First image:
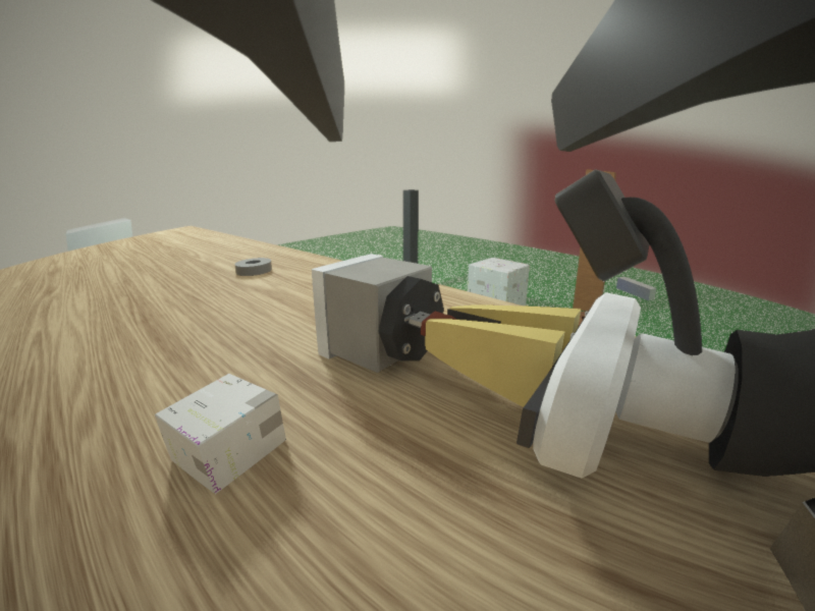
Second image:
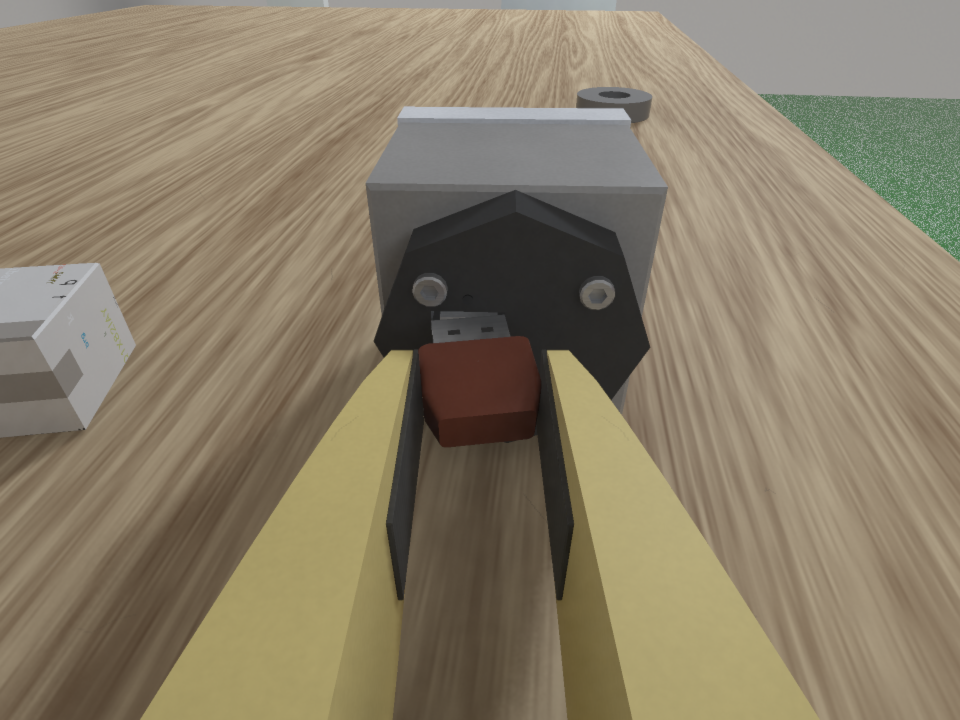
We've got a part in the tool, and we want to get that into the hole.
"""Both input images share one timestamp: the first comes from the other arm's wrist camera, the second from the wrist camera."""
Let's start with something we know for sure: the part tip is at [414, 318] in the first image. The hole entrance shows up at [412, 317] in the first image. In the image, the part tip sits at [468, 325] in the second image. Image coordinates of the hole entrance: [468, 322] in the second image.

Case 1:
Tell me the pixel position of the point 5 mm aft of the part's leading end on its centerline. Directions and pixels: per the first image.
[421, 320]

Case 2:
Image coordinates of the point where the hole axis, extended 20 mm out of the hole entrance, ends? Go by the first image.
[440, 325]

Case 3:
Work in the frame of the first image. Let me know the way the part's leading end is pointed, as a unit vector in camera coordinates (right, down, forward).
[-0.88, -0.26, 0.40]

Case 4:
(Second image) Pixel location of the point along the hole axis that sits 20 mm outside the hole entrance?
[461, 388]

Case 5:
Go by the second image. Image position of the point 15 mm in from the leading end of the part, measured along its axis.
[478, 380]

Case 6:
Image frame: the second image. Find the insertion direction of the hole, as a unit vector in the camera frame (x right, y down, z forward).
[0.04, -0.60, 0.80]

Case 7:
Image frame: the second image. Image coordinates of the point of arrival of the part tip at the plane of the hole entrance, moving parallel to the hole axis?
[468, 322]

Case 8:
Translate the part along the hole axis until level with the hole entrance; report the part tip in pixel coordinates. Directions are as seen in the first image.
[412, 317]

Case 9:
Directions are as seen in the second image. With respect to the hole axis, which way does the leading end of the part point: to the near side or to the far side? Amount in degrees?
5° to the near side

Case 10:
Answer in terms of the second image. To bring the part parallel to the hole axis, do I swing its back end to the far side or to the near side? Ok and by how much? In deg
5° to the near side

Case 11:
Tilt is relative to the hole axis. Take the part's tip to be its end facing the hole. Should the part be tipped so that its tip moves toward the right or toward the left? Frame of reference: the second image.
Its tip should move toward the right.

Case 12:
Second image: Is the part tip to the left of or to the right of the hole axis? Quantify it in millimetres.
0.0 mm
